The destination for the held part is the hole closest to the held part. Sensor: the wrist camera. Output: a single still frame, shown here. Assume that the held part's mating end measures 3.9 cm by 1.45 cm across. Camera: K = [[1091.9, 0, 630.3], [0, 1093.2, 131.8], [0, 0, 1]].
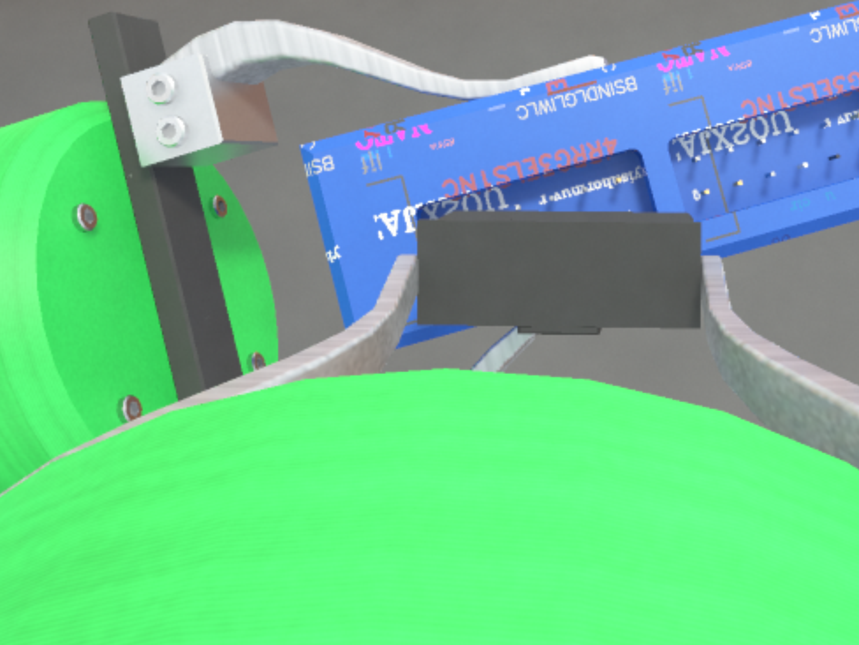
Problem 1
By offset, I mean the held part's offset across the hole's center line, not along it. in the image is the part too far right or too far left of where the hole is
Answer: too far right

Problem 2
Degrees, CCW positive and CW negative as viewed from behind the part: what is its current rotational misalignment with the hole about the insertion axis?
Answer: -15°

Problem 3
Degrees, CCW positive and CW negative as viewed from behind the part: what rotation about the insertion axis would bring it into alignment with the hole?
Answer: 15°

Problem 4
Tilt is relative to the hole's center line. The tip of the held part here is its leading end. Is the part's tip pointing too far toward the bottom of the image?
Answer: No

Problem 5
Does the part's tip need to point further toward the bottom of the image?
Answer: Yes

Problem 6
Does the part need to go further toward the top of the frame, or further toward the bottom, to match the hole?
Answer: Further toward the top

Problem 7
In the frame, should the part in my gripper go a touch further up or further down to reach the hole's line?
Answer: up

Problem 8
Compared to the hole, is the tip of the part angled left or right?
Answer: Right.

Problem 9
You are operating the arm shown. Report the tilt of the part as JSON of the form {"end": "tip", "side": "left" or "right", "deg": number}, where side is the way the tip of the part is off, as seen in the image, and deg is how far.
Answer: {"end": "tip", "side": "right", "deg": 6}
